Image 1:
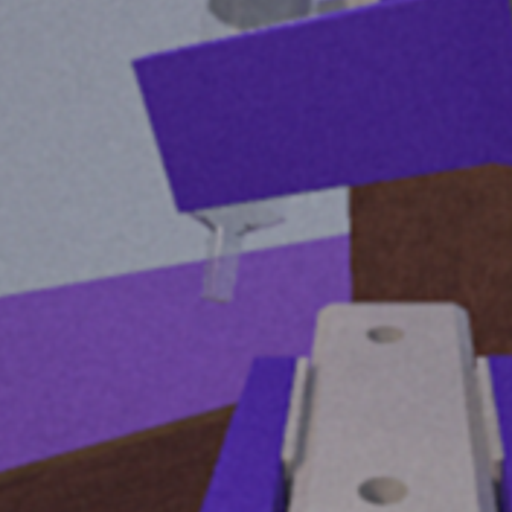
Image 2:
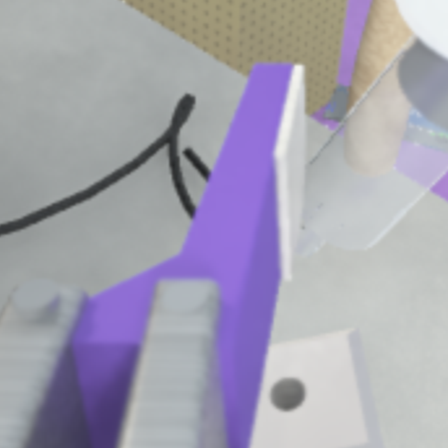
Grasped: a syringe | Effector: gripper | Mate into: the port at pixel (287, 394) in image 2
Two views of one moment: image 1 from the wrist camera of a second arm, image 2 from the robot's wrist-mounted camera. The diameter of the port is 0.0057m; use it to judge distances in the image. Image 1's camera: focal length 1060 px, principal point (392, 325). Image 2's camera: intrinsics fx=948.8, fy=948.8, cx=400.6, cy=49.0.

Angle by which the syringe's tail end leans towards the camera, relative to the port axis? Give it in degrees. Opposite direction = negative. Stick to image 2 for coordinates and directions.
9.0
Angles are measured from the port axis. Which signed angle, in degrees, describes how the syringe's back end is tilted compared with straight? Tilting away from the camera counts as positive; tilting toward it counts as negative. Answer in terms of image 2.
-9.0°
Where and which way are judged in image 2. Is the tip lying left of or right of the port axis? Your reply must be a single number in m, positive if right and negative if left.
0.0063
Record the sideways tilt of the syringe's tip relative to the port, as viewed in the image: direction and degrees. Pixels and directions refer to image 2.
Left, 31.4°
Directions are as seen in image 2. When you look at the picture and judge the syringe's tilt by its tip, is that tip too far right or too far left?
The tip is too far left.
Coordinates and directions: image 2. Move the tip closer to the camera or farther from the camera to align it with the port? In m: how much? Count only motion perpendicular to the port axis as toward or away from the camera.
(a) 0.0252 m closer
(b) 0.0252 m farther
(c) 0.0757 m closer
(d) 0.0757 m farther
a
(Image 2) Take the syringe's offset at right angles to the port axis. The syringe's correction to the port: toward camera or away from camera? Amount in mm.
Toward camera, 25.2 mm.
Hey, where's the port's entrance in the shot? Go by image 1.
(385, 334)
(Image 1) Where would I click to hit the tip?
(216, 300)
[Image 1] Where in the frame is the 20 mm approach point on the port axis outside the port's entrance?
(384, 204)
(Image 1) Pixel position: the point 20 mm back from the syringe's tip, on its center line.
(235, 170)
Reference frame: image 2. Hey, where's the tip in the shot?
(303, 246)
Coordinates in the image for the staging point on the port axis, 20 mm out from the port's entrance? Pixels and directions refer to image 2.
(273, 321)
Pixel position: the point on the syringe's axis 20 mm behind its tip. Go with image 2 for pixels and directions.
(360, 182)
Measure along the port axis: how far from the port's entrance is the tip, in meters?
0.0027 m
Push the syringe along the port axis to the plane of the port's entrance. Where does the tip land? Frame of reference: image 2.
(304, 255)
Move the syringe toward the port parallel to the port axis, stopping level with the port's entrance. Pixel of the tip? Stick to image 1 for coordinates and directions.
(217, 316)
